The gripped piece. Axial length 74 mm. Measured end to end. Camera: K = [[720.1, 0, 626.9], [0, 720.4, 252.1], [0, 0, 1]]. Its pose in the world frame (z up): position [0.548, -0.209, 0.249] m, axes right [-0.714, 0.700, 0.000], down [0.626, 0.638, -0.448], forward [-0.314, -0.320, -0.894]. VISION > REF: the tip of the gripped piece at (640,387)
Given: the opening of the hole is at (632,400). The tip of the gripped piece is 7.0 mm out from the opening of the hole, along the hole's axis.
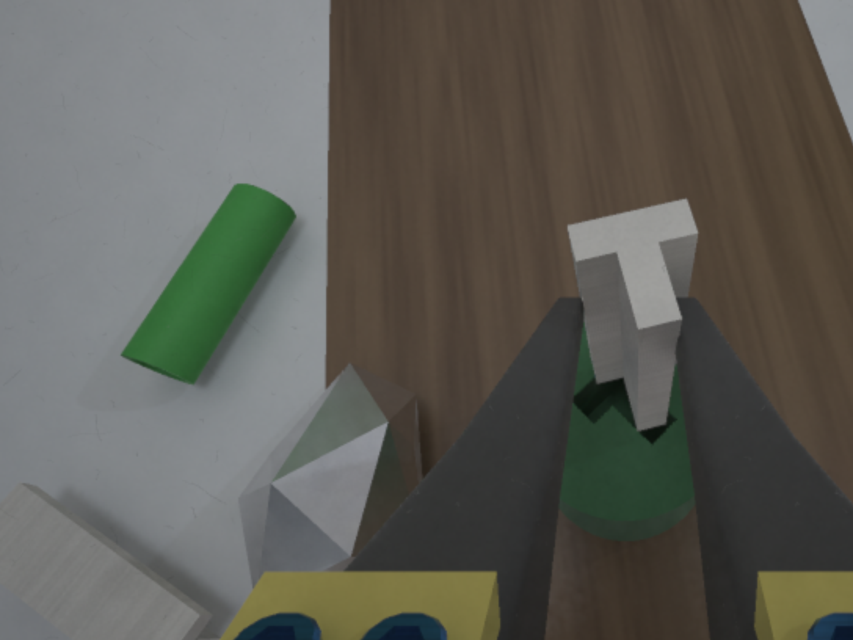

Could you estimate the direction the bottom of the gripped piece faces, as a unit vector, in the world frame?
[-0.01, 0.01, -1.00]
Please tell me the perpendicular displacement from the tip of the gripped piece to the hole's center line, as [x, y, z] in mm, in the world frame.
[2.7, -0.2, 0.0]
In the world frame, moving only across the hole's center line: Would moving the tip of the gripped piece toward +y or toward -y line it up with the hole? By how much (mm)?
0 mm
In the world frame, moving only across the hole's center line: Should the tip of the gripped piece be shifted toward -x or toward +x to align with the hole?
+x
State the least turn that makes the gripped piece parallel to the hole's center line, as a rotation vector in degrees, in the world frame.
[0, -1, 0]
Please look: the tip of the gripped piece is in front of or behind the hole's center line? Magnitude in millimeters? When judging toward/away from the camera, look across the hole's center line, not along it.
Behind, 2 mm
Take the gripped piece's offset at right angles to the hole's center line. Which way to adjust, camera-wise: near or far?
Near.
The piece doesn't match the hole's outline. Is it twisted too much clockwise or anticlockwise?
clockwise
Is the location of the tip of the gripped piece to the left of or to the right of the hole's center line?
Right
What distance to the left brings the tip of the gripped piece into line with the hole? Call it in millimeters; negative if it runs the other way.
2
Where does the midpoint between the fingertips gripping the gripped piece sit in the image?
(627,309)
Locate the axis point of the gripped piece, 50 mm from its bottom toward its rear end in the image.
(642,317)
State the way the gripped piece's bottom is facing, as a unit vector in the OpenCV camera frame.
[0.01, 0.45, 0.89]
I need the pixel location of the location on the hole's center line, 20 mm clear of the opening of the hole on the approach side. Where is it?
(633,379)
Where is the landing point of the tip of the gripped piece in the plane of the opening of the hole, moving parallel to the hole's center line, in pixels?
(640,394)
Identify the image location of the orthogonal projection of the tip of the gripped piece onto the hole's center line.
(632,393)
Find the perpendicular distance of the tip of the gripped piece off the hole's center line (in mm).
3 mm
